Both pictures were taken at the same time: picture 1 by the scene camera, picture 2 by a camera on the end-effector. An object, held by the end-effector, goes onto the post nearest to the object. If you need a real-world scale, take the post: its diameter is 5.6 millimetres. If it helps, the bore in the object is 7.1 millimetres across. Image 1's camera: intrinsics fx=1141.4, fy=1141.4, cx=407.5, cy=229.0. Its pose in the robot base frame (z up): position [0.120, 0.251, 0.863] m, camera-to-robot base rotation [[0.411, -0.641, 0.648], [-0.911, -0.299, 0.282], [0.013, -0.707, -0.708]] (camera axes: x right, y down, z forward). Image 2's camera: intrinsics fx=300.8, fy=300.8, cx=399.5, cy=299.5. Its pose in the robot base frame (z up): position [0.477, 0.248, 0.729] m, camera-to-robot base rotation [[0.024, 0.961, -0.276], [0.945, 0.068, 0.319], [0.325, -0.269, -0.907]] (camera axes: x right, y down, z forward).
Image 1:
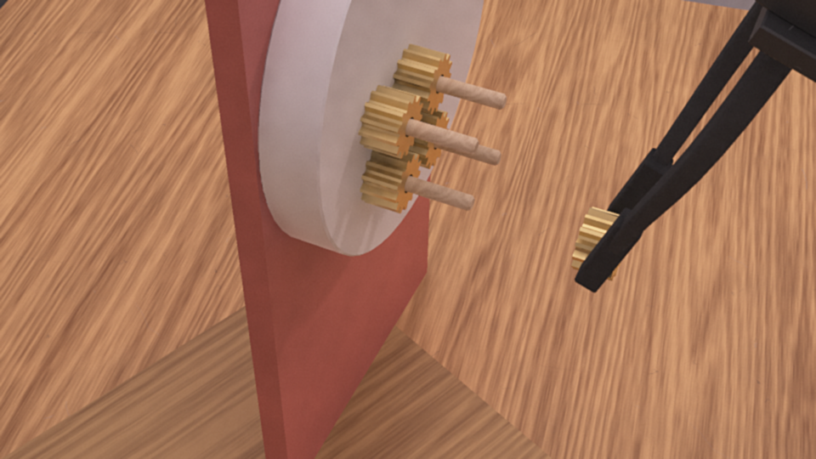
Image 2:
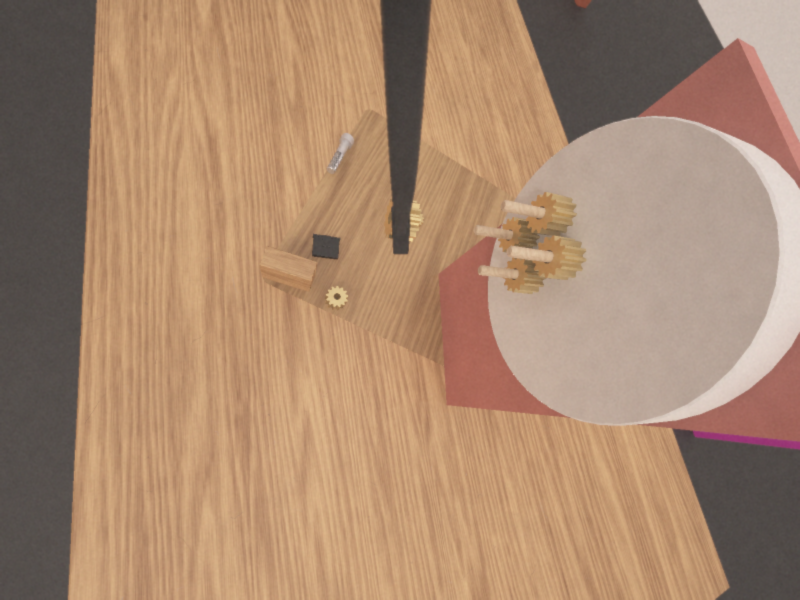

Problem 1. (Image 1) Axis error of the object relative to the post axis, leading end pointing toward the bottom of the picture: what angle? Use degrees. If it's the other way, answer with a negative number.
0

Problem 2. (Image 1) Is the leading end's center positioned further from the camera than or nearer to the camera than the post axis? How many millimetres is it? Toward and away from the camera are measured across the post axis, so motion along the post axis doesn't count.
1.3 mm further
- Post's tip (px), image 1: [472, 203]
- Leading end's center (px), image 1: [582, 237]
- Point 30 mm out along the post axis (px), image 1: [555, 230]
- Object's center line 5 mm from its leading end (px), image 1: [596, 242]
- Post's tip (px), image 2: [475, 229]
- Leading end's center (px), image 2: [413, 221]
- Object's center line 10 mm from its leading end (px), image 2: [396, 219]
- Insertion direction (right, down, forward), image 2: [0.95, 0.07, 0.32]
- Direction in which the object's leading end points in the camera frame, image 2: [0.94, 0.07, 0.33]
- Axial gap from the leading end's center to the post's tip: 39.2 mm
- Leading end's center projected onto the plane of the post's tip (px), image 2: [474, 231]
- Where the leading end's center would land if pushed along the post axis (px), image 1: [473, 203]

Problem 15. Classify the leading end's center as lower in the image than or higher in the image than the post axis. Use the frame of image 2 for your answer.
Lower

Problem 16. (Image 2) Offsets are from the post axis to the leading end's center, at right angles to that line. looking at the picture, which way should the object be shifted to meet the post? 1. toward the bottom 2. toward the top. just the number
2
